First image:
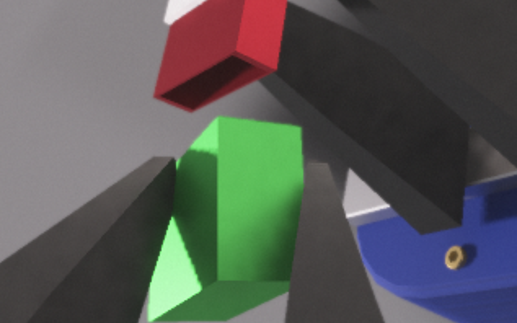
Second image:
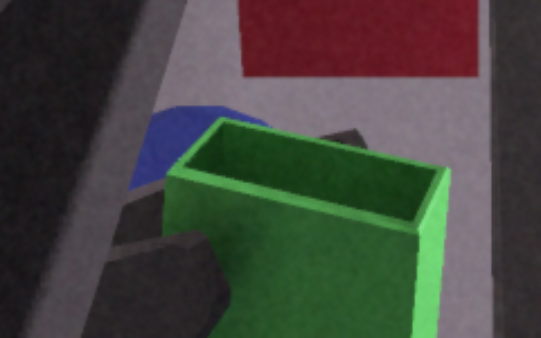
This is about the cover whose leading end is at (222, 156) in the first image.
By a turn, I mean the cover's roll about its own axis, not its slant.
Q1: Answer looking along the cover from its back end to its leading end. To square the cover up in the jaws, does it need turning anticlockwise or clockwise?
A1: Anticlockwise
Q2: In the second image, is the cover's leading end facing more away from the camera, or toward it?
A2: Toward
